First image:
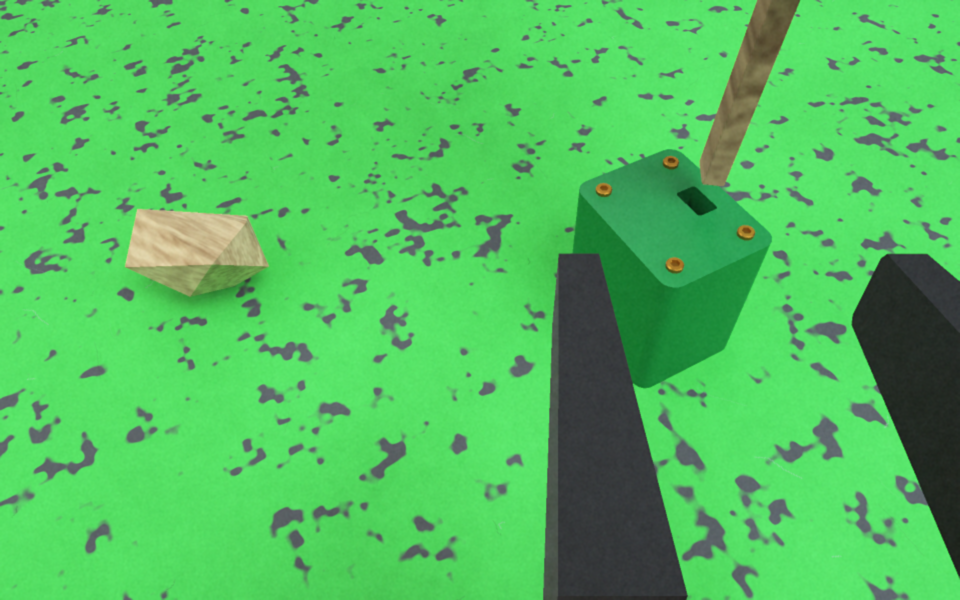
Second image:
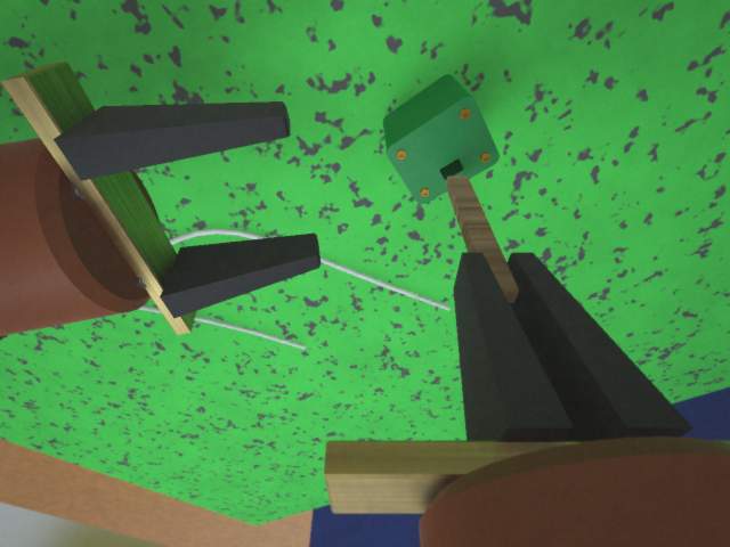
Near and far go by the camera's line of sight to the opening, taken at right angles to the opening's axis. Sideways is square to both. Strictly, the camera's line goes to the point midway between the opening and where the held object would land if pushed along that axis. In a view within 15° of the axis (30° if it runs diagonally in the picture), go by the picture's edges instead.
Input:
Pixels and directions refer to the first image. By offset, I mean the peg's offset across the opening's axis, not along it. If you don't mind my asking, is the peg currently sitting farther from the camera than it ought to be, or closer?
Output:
farther
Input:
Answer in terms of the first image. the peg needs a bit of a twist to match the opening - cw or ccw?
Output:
ccw
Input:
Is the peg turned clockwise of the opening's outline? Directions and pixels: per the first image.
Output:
Yes.
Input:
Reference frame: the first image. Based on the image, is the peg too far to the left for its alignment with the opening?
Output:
No
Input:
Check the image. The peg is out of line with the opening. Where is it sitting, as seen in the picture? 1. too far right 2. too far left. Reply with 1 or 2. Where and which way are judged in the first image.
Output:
1
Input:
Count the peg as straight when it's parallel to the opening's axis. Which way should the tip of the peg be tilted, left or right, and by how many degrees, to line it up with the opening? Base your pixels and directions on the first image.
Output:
Right, 3 degrees
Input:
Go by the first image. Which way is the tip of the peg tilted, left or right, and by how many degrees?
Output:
Left, 3 degrees
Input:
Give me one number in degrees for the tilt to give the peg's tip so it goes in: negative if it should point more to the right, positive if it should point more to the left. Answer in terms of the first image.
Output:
-3°
